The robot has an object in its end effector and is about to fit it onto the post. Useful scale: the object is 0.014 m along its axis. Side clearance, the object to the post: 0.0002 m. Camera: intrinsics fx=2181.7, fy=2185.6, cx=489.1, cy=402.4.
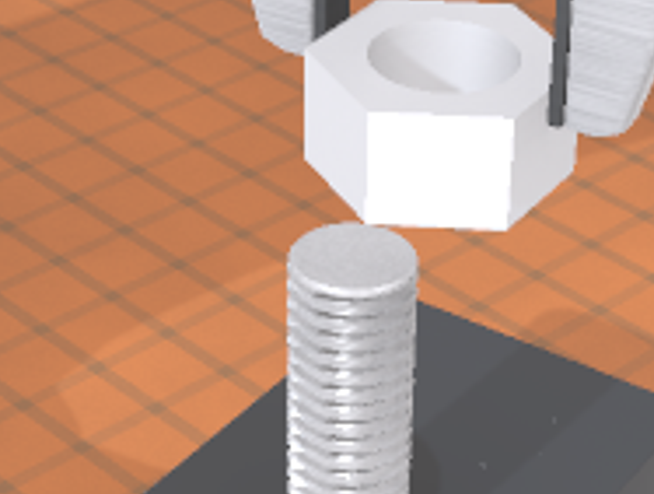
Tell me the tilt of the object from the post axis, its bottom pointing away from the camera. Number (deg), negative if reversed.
0

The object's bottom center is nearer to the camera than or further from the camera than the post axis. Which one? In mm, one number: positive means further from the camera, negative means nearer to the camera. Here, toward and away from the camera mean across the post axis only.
-10.6

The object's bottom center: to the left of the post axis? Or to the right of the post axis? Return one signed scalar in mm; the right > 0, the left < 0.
9.5

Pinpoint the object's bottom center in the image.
(439, 166)

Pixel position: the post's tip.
(353, 255)

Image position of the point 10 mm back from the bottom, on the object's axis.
(442, 85)

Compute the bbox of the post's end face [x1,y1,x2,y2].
[291, 222, 413, 289]

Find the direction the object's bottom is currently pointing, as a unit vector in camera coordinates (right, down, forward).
[-0.05, 0.80, 0.60]

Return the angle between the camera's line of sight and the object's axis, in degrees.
59

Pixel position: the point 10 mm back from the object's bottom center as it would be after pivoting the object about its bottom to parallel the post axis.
(442, 85)

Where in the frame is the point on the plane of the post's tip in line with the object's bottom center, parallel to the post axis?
(432, 308)
